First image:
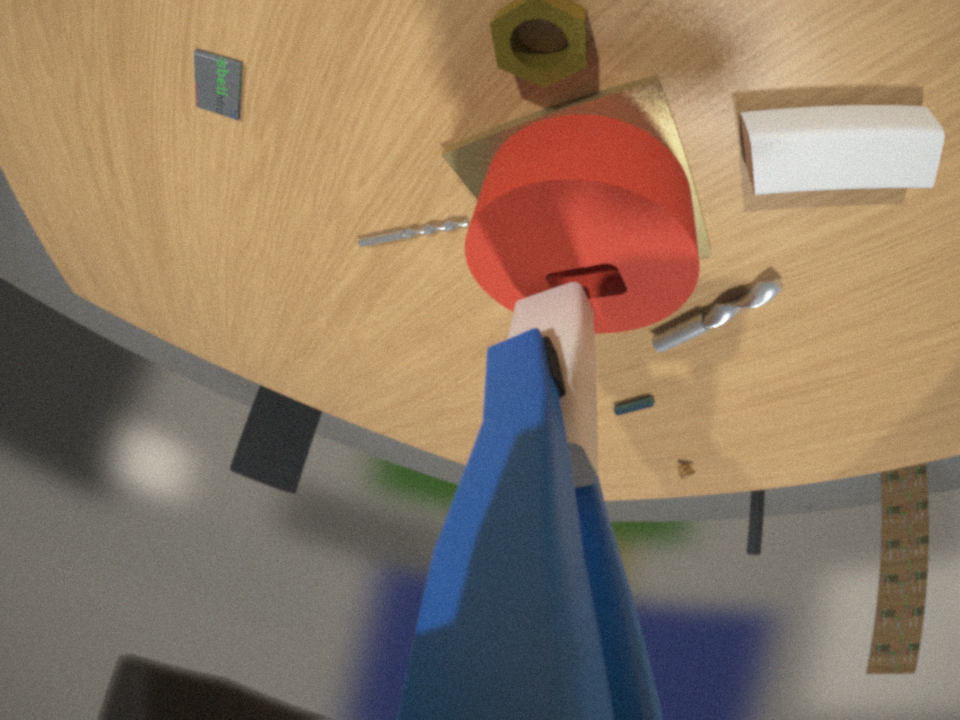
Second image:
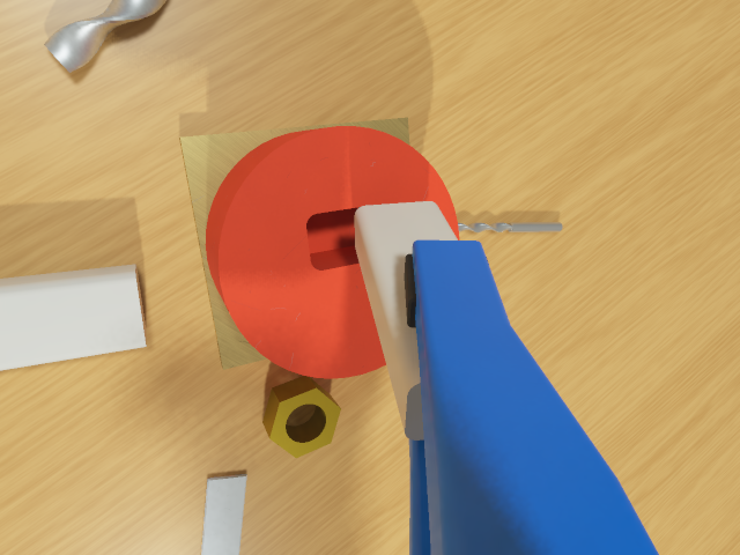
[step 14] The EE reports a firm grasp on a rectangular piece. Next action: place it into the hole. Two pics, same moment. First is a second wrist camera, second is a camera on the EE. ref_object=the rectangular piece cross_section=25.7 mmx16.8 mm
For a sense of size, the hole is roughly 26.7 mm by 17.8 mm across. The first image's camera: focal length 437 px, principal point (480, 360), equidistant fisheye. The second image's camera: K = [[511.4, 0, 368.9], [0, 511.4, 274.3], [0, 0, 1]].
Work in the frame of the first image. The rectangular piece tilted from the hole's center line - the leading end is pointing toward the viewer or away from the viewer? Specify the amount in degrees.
24.4 degrees away
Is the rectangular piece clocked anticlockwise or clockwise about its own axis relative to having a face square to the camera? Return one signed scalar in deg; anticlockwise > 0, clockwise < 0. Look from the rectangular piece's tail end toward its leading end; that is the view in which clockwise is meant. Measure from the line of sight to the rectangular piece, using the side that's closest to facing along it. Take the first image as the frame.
26.0
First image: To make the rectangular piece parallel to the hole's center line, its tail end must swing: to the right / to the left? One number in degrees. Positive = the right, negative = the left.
-3.6
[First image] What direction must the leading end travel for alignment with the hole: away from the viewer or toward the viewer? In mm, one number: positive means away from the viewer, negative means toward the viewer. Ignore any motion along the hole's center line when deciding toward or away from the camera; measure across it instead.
-7.6
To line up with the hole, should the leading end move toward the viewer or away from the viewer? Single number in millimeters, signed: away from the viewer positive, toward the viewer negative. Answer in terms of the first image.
-7.6
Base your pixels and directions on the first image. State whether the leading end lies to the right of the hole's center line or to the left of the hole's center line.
Left
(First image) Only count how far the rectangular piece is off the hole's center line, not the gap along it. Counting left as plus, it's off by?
10.2 mm
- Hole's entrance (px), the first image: (586, 283)
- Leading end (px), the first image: (554, 310)
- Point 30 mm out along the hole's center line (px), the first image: (577, 359)
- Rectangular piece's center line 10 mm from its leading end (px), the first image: (552, 326)
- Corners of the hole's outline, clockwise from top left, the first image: (542, 274), (614, 261), (629, 293), (562, 302)
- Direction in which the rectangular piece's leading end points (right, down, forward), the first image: [0.18, -0.63, 0.76]
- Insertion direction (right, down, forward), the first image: [0.22, -0.88, 0.42]
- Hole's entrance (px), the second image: (349, 237)
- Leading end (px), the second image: (396, 227)
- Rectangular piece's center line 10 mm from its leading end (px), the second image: (403, 244)
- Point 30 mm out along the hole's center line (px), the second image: (390, 254)
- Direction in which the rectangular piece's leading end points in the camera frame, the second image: [-0.16, -0.56, 0.81]
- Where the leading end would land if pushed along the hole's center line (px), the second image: (385, 224)
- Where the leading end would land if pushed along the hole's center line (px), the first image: (556, 292)
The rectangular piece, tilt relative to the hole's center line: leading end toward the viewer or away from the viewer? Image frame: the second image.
Away
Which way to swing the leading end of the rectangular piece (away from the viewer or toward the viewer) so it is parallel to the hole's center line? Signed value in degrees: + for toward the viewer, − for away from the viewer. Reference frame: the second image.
4.1
